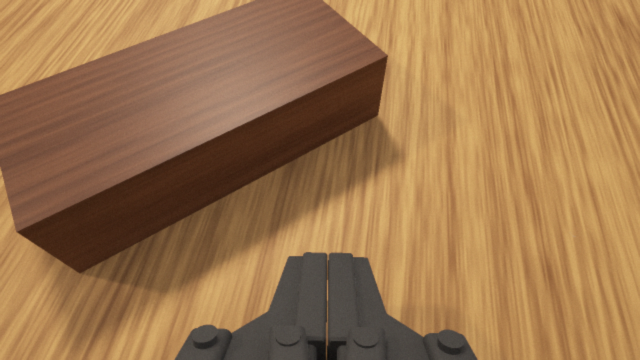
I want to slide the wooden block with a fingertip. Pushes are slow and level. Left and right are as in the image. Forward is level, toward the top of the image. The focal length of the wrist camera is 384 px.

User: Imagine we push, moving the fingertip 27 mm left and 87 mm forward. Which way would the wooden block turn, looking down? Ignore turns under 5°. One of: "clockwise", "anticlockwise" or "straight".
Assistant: anticlockwise

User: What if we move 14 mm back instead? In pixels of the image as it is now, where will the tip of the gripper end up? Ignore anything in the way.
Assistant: (328, 342)
